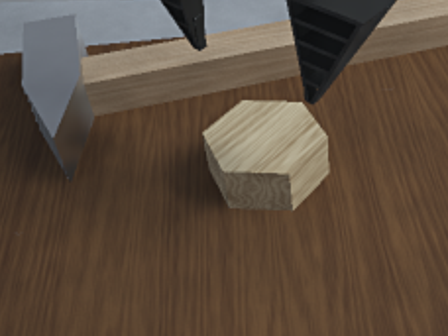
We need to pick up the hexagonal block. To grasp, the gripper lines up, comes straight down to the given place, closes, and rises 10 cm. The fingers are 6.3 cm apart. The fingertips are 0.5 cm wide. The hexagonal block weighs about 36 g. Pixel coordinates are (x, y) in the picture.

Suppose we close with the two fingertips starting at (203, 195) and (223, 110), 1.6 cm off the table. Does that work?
No.
